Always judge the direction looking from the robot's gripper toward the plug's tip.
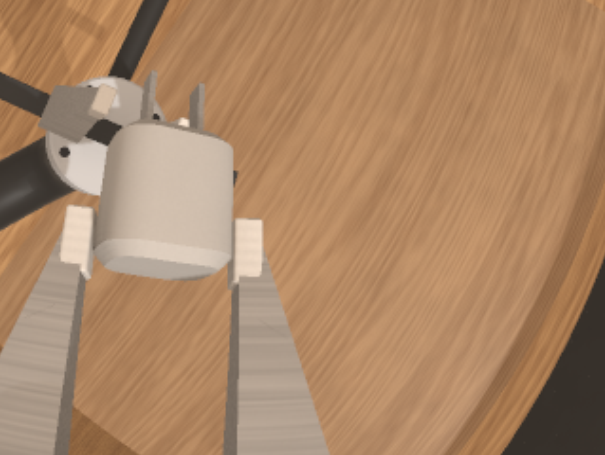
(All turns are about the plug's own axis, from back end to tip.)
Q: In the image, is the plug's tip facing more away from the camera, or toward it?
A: away
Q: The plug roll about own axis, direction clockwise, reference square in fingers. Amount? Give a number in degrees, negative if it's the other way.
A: 18
